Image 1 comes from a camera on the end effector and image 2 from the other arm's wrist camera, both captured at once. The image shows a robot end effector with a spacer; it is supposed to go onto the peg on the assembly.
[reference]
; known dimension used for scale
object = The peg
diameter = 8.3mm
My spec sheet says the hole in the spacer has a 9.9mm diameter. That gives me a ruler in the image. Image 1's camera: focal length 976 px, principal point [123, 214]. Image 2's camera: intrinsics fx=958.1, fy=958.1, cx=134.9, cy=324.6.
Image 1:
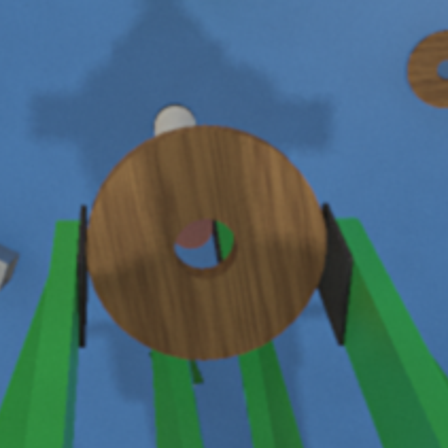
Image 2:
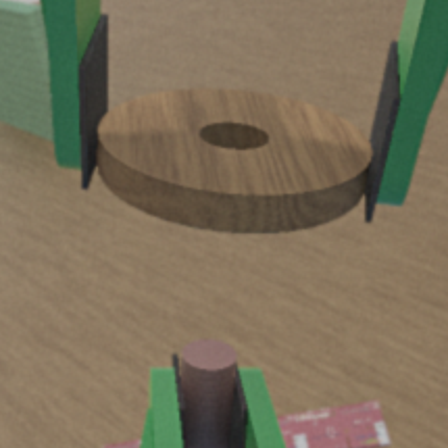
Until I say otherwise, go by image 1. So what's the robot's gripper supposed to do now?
Shift the spacer 0.8 mm left and 5.4 mm down in the image. Then slide it straight on.
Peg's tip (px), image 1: [190, 228]
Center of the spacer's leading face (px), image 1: [203, 239]
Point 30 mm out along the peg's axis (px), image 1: [198, 276]
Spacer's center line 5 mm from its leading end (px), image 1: [205, 248]
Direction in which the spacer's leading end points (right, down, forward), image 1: [-0.01, -0.26, 0.97]
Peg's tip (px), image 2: [209, 354]
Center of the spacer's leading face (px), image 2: [230, 172]
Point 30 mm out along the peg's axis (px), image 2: [222, 169]
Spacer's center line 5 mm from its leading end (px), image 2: [233, 139]
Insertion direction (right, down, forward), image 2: [-0.02, 0.85, 0.53]
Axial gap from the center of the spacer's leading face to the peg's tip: 27.4 mm
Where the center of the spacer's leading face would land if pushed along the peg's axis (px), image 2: [217, 335]
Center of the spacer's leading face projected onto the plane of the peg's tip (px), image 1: [195, 200]
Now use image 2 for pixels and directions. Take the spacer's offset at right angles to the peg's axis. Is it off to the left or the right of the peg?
right
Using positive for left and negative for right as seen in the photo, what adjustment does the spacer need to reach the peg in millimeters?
+1.1 mm
